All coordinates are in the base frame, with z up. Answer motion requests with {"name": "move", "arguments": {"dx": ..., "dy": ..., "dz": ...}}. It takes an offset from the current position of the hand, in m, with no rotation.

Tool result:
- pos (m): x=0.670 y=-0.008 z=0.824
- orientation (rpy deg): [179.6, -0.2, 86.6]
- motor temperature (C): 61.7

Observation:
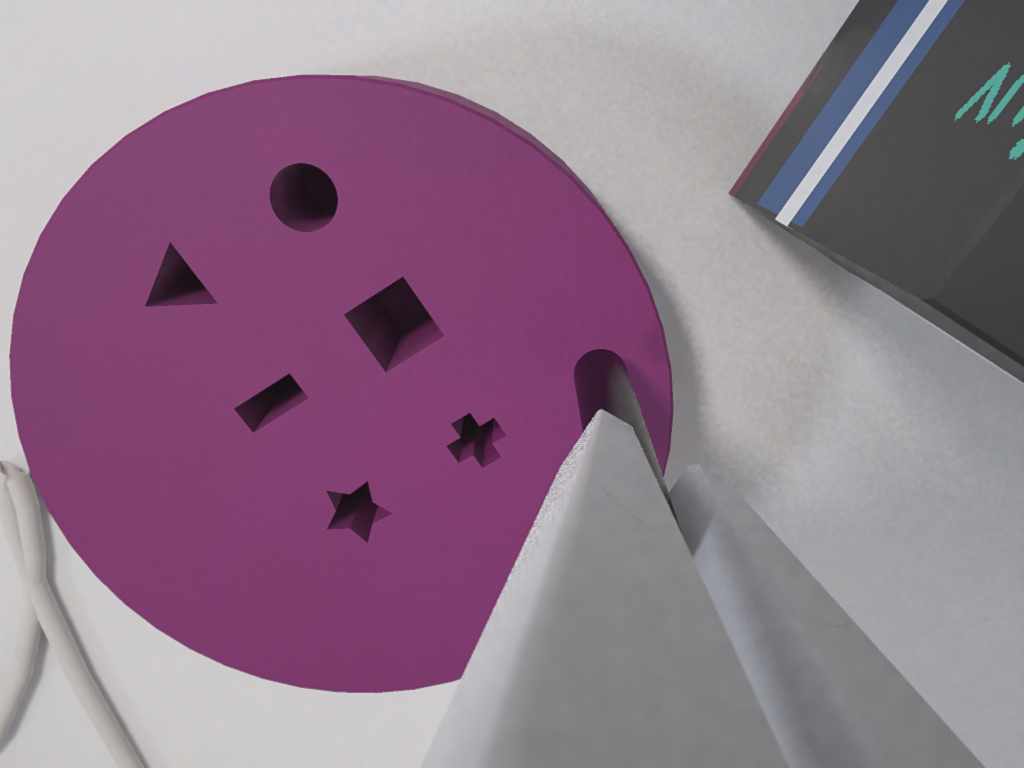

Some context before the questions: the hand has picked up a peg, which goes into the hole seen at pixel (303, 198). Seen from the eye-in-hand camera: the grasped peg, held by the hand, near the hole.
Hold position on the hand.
{"name": "move", "arguments": {"dx": 0.000, "dy": 0.000, "dz": 0.000}}
